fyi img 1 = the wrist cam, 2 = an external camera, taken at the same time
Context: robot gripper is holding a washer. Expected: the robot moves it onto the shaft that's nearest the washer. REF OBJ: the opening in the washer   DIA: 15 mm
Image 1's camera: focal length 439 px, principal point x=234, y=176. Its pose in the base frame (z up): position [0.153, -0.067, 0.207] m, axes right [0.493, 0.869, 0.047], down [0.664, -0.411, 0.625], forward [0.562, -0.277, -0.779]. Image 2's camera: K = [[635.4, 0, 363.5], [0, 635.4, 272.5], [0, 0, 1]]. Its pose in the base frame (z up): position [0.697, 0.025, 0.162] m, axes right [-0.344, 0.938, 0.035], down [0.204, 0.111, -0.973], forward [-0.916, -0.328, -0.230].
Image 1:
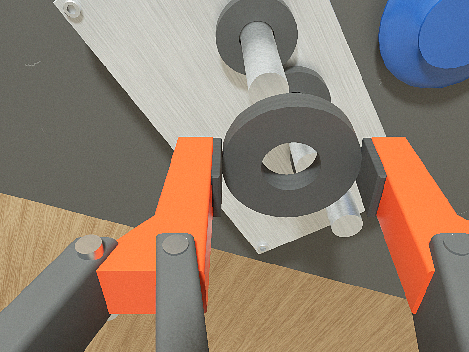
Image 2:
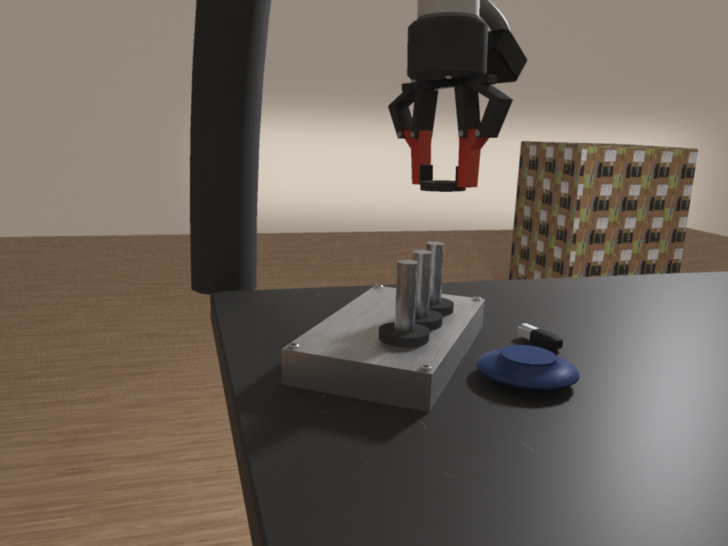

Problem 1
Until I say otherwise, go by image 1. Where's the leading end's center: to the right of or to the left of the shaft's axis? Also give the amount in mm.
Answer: Right, 1.5 mm
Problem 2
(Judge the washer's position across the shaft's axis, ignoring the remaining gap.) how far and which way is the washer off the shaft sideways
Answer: 1.5 mm right
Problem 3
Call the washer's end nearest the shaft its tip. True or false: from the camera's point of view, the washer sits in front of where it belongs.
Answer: True
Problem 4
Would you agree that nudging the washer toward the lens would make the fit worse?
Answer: Yes
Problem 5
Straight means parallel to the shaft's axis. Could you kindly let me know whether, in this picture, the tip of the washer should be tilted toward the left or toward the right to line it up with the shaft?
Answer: The tip should be tilted toward the left.
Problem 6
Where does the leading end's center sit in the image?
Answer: x=288, y=151
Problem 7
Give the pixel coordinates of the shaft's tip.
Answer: x=268, y=91
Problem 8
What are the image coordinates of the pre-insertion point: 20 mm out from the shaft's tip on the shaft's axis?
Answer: x=276, y=122
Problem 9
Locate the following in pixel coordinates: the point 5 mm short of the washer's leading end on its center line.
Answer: x=290, y=163
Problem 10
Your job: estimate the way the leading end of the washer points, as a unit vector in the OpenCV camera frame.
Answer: [0.00, -0.63, 0.78]
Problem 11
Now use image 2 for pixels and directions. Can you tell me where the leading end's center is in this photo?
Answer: x=442, y=190
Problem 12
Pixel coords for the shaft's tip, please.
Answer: x=435, y=243
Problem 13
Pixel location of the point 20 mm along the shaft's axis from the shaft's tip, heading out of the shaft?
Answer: x=437, y=217
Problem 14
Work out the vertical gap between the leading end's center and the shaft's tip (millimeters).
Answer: 40.8 mm
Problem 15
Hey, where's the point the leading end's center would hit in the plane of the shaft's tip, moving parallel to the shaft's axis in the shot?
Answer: x=439, y=242
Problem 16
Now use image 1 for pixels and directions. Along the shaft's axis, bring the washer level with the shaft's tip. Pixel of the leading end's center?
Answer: x=271, y=80
